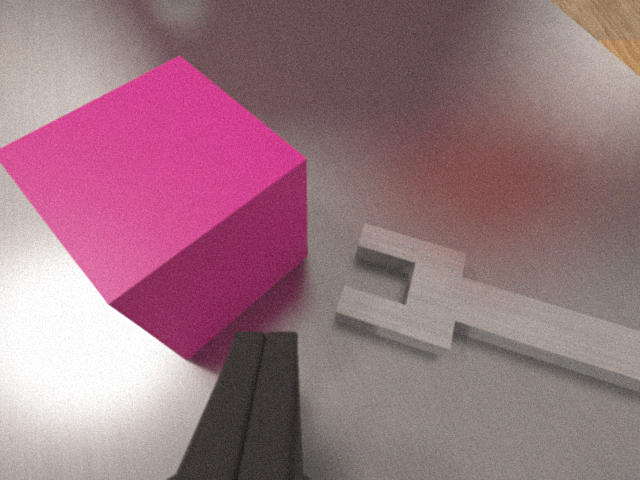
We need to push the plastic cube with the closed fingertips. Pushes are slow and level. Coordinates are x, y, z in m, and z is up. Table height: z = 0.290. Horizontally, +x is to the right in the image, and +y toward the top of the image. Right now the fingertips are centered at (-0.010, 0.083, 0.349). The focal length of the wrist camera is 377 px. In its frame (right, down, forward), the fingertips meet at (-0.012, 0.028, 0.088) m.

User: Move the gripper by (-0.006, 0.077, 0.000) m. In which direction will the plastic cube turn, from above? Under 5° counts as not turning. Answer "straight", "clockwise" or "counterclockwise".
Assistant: counterclockwise
